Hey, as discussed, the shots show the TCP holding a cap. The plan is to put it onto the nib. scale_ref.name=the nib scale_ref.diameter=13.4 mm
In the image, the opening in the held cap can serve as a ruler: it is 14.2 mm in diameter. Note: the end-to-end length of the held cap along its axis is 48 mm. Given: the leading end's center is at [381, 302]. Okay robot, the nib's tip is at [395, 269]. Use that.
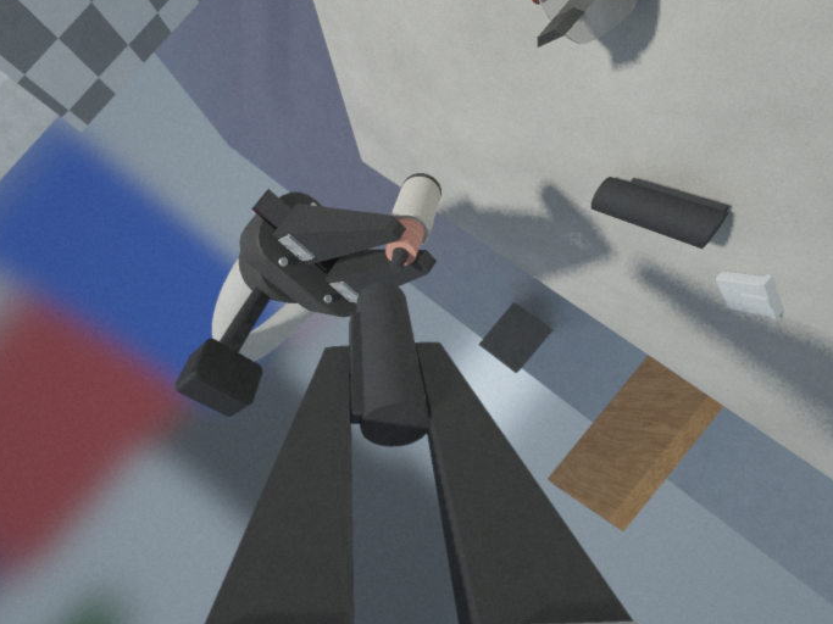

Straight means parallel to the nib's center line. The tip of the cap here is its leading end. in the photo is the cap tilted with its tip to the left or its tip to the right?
left
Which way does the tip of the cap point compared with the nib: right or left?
Left
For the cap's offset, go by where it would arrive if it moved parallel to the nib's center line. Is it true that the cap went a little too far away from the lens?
No
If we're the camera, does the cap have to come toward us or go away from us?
away from us
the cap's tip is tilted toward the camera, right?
no
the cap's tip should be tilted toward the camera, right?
yes
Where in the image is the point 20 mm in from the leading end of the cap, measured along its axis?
[386, 344]
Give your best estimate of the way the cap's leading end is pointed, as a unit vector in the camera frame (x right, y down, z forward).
[-0.02, -0.63, 0.78]
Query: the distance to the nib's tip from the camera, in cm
15.1 cm
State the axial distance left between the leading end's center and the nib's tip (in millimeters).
23
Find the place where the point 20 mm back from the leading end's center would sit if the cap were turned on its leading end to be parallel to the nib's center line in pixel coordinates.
[364, 351]
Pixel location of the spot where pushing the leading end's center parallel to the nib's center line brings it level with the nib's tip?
[397, 255]
